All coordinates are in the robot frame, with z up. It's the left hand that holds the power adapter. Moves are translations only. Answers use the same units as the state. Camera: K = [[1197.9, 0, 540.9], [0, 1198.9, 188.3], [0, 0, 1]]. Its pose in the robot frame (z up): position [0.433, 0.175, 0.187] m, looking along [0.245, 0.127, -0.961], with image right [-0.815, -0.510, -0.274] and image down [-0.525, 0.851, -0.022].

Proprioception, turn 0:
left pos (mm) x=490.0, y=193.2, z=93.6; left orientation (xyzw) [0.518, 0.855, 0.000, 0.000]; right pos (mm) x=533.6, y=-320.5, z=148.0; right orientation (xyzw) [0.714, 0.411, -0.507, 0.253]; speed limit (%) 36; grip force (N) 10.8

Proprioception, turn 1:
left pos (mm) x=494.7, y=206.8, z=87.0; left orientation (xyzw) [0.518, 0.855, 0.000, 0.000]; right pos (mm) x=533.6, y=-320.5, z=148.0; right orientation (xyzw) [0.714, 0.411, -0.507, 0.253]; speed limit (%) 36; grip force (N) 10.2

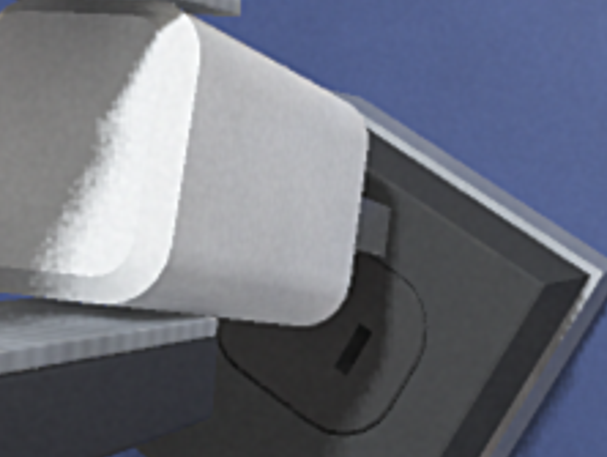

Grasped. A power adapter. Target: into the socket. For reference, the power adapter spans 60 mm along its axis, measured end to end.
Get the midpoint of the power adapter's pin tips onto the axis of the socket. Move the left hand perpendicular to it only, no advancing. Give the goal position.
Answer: x=490.9, y=219.6, z=87.0
